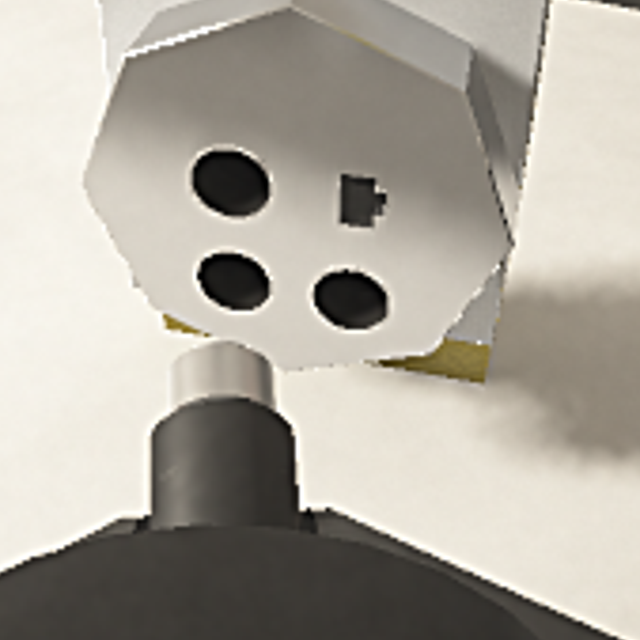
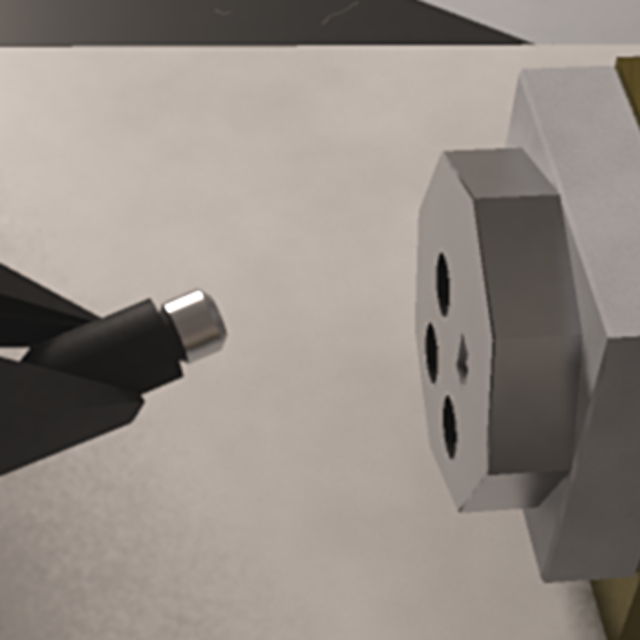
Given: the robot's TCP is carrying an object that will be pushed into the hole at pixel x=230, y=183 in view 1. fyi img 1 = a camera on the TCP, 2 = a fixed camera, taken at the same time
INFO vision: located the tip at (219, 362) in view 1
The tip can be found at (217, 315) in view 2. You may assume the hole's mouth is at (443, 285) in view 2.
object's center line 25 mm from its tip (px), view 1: (224, 506)
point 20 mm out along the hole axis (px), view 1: (203, 240)
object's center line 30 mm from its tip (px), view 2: (105, 363)
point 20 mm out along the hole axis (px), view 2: (367, 289)
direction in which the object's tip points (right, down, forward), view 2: [0.90, -0.39, 0.18]
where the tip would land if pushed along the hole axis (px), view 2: (457, 302)
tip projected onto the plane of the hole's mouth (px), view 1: (302, 156)
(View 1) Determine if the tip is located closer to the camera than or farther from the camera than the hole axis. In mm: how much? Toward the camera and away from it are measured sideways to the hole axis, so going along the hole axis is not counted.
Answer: closer, 13.5 mm
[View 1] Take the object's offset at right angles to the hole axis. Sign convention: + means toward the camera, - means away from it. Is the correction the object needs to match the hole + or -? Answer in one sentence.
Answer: The correction is -.
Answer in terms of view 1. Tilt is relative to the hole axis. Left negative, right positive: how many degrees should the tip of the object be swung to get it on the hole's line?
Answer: 20°
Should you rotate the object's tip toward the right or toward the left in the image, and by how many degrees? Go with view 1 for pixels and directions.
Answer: Toward the right, 20°
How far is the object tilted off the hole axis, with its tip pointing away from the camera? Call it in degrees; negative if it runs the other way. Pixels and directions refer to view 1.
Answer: -4
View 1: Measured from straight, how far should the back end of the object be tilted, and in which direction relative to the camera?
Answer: 4°, toward the camera
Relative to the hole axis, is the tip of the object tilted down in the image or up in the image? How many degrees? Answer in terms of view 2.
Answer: up, 20°
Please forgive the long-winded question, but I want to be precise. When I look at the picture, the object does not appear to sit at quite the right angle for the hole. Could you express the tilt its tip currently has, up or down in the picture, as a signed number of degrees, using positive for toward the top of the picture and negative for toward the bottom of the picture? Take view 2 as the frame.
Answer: +20°
